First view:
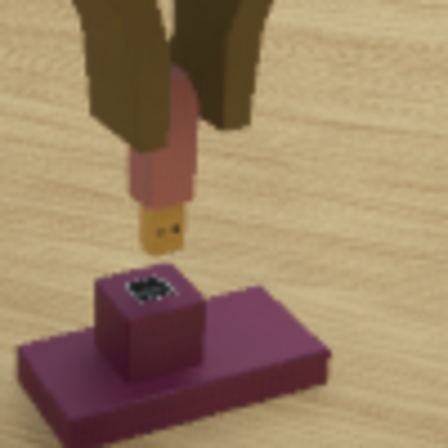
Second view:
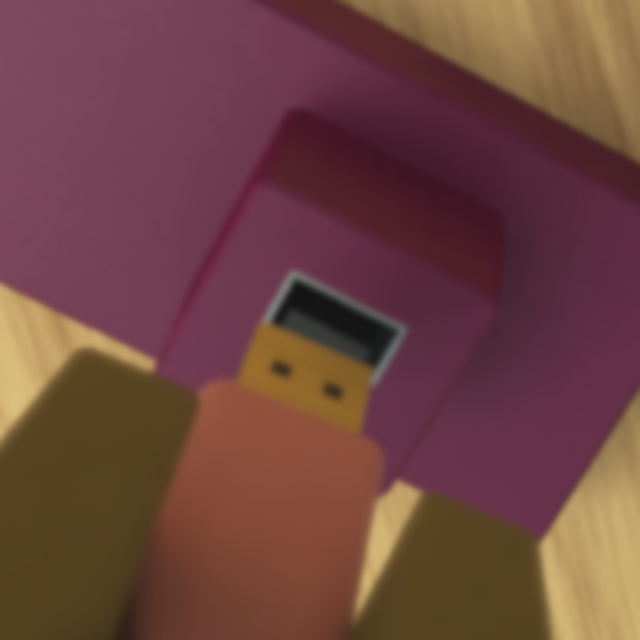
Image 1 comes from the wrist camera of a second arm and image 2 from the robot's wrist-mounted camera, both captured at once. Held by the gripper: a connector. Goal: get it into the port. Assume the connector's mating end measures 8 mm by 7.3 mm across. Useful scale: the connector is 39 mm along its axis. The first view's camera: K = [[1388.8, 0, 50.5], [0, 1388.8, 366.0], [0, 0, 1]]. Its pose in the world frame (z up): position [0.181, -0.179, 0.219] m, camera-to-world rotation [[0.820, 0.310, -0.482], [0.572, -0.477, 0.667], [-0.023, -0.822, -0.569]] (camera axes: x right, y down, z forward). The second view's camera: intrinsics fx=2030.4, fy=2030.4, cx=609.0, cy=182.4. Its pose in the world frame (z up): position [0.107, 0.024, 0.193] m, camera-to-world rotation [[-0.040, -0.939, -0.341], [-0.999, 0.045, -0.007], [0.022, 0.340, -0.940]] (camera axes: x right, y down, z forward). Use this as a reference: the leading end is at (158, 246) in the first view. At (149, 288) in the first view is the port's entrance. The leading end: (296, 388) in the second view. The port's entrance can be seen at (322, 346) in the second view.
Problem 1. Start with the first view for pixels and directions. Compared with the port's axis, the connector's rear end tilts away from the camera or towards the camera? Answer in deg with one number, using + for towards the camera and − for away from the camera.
-0.2
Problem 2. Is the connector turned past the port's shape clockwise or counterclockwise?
counterclockwise
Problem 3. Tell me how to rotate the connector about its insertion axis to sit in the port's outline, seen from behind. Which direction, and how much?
Clockwise, 4.1 degrees
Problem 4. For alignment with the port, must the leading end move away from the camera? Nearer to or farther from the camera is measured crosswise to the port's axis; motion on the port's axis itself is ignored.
yes
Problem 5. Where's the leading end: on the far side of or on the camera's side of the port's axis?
camera's side
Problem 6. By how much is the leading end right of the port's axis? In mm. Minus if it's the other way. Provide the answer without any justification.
1.8
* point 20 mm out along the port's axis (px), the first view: (151, 207)
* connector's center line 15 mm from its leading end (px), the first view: (161, 183)
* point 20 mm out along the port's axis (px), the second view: (287, 481)
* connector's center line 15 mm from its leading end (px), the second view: (262, 498)
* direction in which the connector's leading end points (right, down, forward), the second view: [-0.01, -0.33, 0.94]
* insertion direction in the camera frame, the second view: [-0.02, -0.34, 0.94]
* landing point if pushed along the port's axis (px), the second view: (315, 322)
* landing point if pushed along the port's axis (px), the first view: (157, 290)
